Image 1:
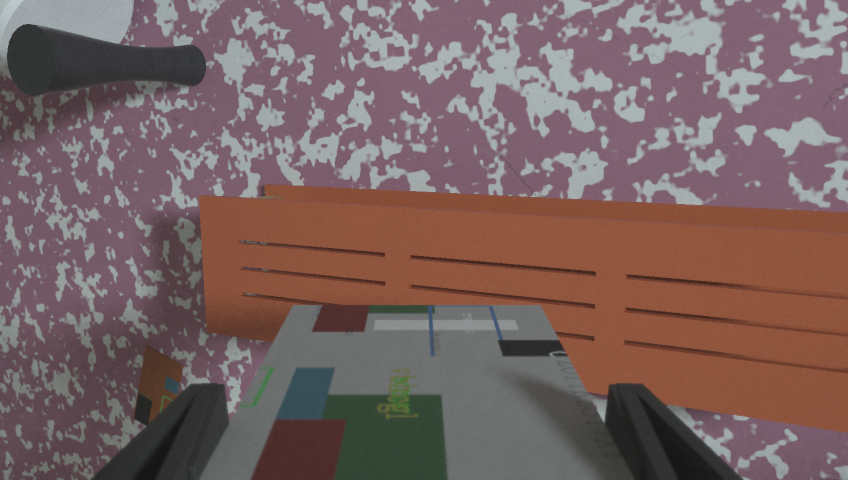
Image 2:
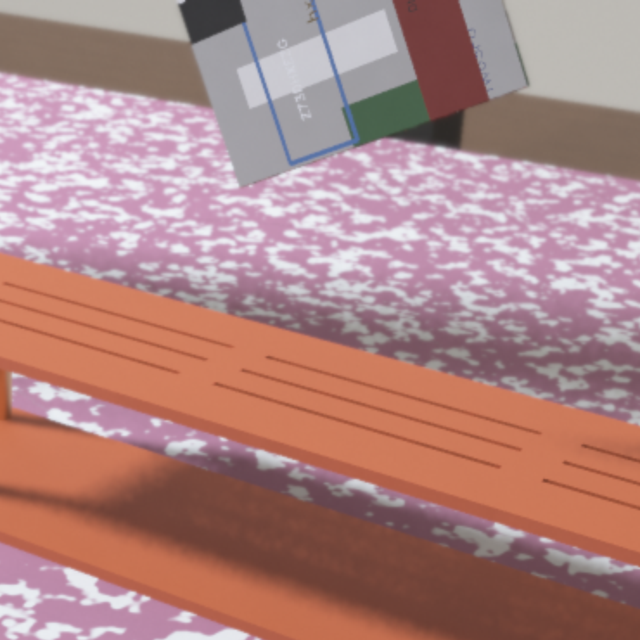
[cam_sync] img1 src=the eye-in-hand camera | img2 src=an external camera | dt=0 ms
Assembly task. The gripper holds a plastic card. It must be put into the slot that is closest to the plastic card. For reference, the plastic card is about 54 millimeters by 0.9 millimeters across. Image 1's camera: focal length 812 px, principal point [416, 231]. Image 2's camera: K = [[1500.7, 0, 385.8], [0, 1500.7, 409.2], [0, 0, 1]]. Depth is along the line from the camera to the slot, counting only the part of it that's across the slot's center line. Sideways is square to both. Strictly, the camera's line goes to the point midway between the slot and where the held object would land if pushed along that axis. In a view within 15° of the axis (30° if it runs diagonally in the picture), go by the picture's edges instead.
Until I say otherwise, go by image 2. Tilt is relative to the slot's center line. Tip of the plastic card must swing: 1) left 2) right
1
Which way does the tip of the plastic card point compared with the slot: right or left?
Right
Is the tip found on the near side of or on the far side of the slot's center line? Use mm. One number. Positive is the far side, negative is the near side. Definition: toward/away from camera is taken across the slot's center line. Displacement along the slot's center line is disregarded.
0.1
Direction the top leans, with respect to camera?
Away from the camera.
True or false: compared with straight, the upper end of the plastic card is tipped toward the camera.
False
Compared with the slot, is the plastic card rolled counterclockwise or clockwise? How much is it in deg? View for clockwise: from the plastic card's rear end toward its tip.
Clockwise, 1°
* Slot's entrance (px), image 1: [496, 265]
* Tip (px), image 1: [416, 306]
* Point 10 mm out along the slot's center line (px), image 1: [482, 272]
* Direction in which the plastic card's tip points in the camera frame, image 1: [0.00, -0.19, 0.98]
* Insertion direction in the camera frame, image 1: [0.46, -0.16, 0.88]
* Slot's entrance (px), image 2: [351, 423]
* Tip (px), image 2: [376, 140]
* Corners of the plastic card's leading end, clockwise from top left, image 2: [246, 186], [519, 90], [521, 89], [249, 185]
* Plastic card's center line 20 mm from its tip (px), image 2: [335, 13]
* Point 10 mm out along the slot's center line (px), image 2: [356, 367]
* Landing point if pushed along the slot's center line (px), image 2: [350, 423]
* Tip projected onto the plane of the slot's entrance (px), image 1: [496, 265]
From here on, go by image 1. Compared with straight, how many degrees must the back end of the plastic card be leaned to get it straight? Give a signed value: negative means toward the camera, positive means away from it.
+23°
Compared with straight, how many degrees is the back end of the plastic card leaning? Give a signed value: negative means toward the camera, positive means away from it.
-23°
